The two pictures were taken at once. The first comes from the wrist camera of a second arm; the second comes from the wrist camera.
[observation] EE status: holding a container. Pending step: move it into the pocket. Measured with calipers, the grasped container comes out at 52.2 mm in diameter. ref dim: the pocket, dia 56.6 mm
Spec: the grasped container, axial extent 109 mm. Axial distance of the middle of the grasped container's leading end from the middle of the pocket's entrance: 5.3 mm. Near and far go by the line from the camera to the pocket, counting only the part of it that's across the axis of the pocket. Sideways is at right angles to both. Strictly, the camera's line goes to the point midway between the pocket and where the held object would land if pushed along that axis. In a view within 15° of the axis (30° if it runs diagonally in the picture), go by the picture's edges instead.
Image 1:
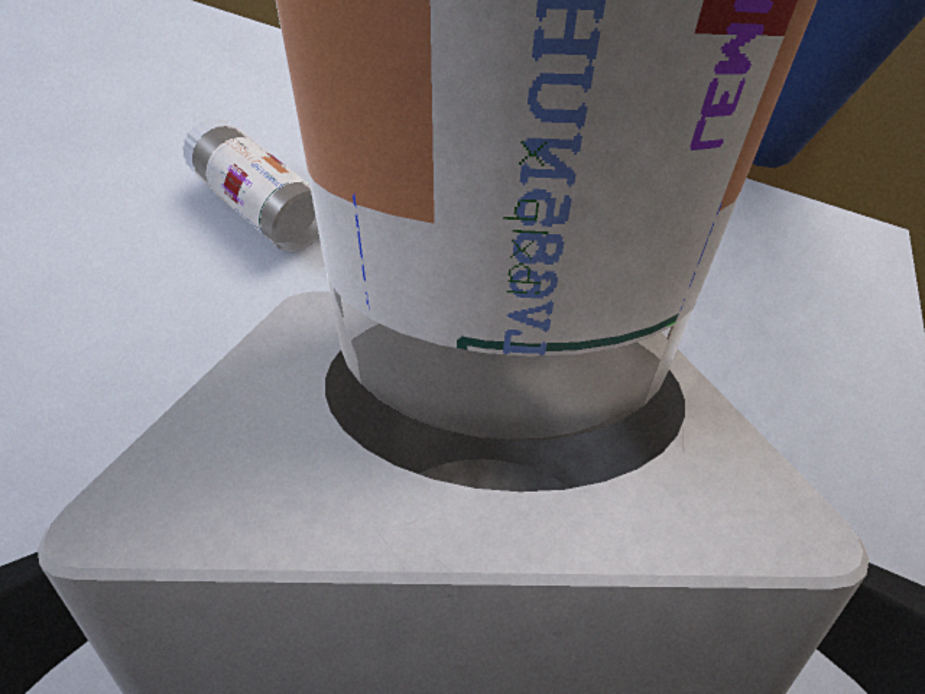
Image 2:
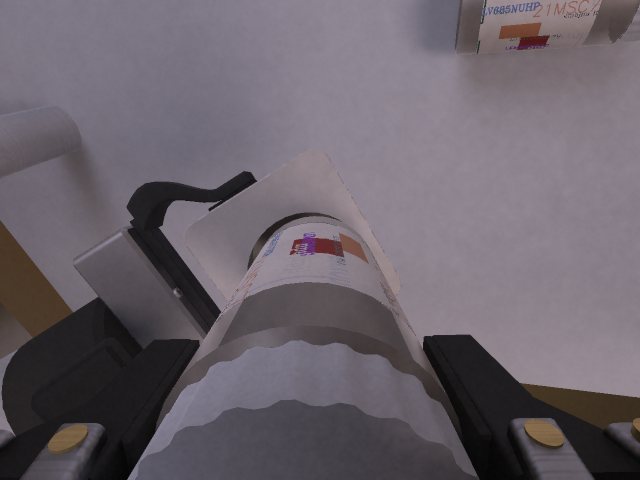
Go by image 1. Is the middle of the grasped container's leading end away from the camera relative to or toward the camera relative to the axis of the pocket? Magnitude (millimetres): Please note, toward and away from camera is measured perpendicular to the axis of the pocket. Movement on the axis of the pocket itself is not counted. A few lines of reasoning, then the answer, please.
Image 1: leading end at [500, 328], pocket at [500, 364]
Image 2: leading end at [316, 272], pocket at [309, 273]
Let g be the gap along the axis, d the offset away from image 1's camera, and s the offset to the right in image 1
s ≈ -0.3 mm
In image 1 it looks 6.1 mm out along the axis: 0.87 g + 0.48 d = 6.1
In image 2 it looks 2.9 mm across the axis (right is positive): 1.0 d + 0.06 s = 2.9
Solving: g = 5.4 mm, d = 2.9 mm
Answer: 2.9 mm away

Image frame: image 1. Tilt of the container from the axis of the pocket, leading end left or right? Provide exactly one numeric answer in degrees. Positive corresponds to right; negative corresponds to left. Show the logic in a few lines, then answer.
Leading end at [500, 328]
30 mm back along its center line: [518, 132]
If it were straight, that would be at [513, 128]
The difference has a component of 5.0 px right
At about 7.64 px/mm, that's 5.0 / 7.64 = 0.7 mm
Its tail end leans asin(0.7 / 30) = 1° that way, so its leading end points left
Answer: -1

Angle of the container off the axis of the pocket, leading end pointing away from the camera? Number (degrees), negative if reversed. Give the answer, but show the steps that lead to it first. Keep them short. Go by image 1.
If it were straight, the container would be seen about 66° from end-on
It's seen about 56° from end-on
Its tail end leans 66 - 56 = 10° toward the camera, so its leading end points away from the camera
Answer: +10
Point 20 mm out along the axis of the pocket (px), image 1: [508, 245]
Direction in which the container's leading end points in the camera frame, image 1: [-0.02, 0.80, 0.60]
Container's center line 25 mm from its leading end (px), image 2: [315, 295]
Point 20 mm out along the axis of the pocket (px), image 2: [314, 285]
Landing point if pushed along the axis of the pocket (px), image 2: [314, 270]
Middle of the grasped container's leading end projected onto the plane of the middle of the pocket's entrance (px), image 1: [499, 356]
